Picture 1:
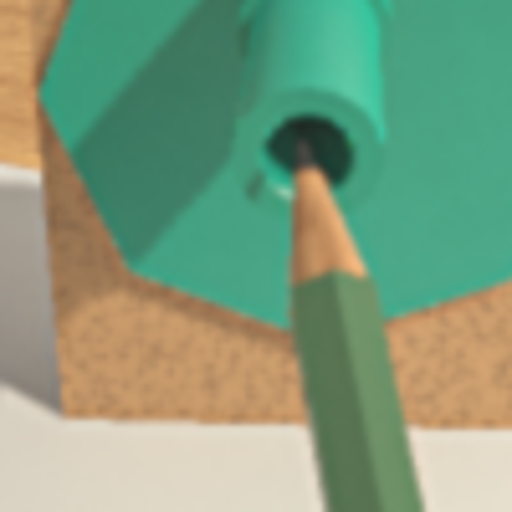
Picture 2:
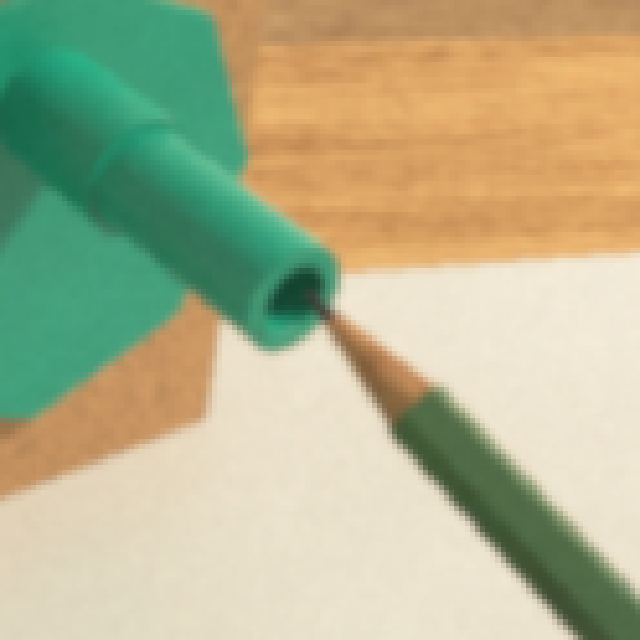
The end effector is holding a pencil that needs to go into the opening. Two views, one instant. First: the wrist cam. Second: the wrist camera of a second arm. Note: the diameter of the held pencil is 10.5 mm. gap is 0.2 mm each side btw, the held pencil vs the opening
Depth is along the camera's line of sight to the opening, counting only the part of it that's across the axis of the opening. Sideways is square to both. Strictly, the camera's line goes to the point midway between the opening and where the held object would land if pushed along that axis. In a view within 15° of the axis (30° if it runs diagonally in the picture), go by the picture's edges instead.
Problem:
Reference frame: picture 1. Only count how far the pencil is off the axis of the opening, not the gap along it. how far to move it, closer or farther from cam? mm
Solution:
farther, 3 mm

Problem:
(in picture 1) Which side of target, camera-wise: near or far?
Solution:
Near.

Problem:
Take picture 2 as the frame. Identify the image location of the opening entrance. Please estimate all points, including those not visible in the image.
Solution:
(295, 300)

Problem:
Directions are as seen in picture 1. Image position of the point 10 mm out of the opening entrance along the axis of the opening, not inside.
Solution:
(305, 197)

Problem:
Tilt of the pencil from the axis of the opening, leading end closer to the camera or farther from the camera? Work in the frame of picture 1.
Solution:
closer

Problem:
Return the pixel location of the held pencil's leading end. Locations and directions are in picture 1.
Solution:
(300, 143)

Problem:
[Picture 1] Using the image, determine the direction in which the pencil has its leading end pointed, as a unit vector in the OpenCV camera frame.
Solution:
[-0.19, -0.81, 0.55]

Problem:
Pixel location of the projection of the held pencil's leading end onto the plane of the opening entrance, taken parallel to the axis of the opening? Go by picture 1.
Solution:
(301, 132)

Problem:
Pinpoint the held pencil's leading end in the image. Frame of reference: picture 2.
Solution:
(307, 293)

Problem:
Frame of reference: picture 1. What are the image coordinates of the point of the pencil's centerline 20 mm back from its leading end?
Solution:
(327, 281)

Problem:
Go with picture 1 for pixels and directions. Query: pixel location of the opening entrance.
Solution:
(307, 157)

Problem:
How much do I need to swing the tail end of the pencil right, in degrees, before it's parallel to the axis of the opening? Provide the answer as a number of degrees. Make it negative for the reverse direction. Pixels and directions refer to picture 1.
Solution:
-11

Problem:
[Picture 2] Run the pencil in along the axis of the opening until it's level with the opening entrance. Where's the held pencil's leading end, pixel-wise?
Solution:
(294, 283)

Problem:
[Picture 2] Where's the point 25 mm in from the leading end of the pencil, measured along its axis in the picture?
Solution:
(429, 424)

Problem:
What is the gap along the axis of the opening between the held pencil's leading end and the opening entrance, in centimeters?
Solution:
0.3

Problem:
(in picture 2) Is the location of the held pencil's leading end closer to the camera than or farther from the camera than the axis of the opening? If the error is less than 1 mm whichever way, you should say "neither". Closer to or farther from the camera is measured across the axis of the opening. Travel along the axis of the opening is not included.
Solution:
closer
